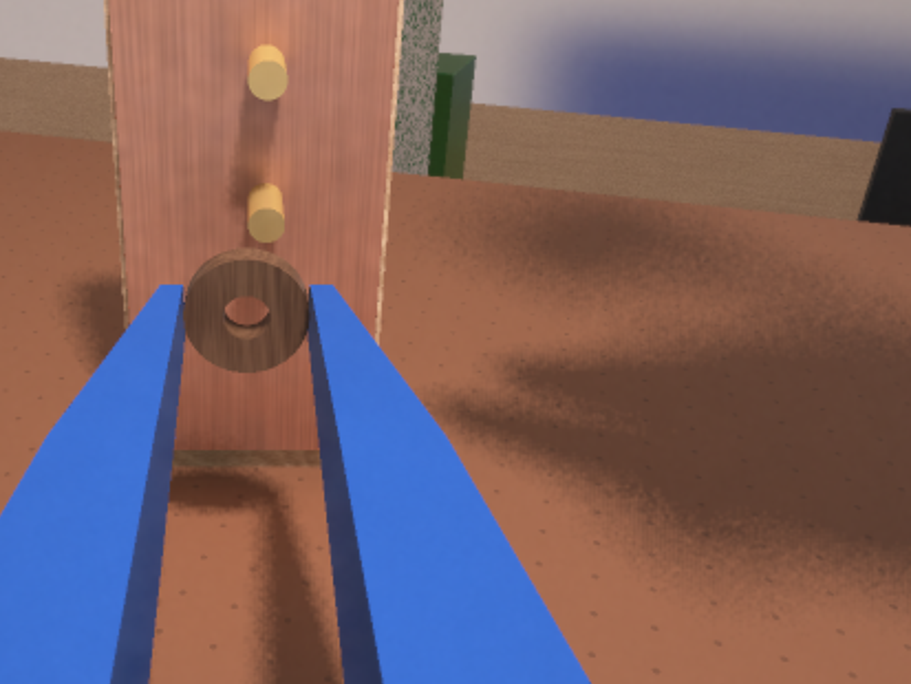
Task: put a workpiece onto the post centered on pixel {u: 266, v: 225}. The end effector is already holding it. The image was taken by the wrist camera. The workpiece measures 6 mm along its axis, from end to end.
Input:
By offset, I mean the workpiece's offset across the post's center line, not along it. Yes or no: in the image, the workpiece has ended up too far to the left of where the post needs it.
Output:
Yes
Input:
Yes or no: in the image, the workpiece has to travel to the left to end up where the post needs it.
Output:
No
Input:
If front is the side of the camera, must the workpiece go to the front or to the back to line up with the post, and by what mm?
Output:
To the front, 9.7 mm.
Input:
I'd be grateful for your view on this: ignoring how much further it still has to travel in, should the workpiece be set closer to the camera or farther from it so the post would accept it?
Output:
closer
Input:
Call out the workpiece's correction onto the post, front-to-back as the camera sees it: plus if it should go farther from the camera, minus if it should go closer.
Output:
-9.7 mm
